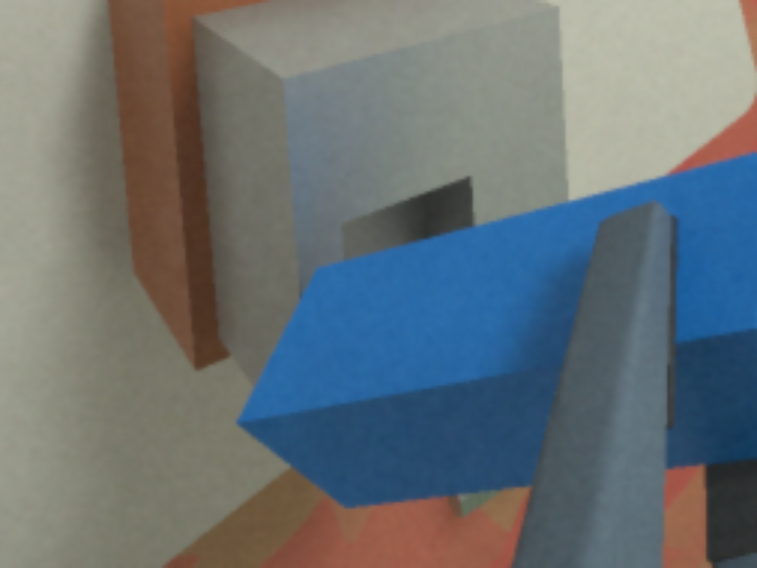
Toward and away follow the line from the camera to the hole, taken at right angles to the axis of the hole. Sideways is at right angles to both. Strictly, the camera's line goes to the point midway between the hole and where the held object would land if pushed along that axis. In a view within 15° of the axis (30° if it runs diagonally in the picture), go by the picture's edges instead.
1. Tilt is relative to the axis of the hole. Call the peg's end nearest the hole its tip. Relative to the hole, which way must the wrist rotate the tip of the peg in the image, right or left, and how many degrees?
Right, 33 degrees
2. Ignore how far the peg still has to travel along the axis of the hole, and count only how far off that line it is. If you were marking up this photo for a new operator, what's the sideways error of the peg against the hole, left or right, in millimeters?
Left, 19 mm
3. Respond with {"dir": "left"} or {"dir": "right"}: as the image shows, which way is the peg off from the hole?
{"dir": "left"}
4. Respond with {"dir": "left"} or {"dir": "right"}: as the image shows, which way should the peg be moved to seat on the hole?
{"dir": "right"}
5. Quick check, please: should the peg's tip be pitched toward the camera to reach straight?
Yes
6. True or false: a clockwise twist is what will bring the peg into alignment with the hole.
True
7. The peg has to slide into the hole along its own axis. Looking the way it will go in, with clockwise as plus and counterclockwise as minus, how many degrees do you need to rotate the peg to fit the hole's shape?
+33°
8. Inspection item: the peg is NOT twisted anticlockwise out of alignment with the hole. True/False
False
